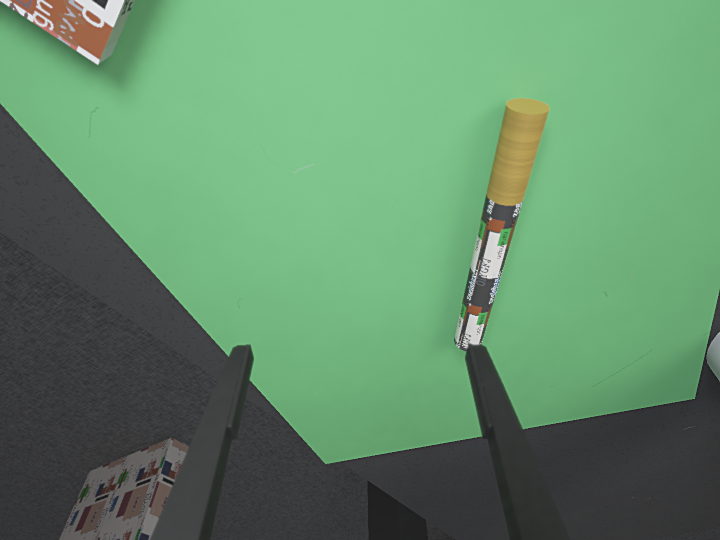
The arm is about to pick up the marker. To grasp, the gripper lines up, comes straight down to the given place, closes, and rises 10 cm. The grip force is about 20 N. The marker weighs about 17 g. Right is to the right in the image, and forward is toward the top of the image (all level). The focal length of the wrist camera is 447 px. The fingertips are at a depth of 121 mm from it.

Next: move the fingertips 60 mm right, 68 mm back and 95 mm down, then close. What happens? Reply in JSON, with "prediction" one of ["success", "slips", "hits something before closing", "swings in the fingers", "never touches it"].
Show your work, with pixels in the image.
Open fingertips: [416, 289] and [526, 289]
Their height above the table: 7 mm
Way in: clear.
The fingers overlap it by 9 mm from their tips.
Width at the pads: 16 mm
Once gripped, the pads press on it head-on.
Weight: about 17 g
Center of mass: [491, 247], 29 mm horizontally from the middle of where it's gripped
The pads can hold that.
Answer: {"prediction": "success"}

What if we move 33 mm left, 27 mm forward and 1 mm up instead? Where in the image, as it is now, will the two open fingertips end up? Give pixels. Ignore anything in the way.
[91, 279] and [343, 278]

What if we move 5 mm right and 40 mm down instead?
[287, 257] and [459, 256]

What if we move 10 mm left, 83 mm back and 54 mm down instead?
[278, 371] and [398, 370]

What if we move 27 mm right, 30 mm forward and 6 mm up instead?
[349, 286] and [615, 285]

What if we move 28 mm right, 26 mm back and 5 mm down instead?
[355, 389] and [538, 389]

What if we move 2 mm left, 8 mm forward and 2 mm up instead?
[239, 337] and [464, 336]

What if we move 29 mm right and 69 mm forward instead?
[357, 94] and [698, 94]
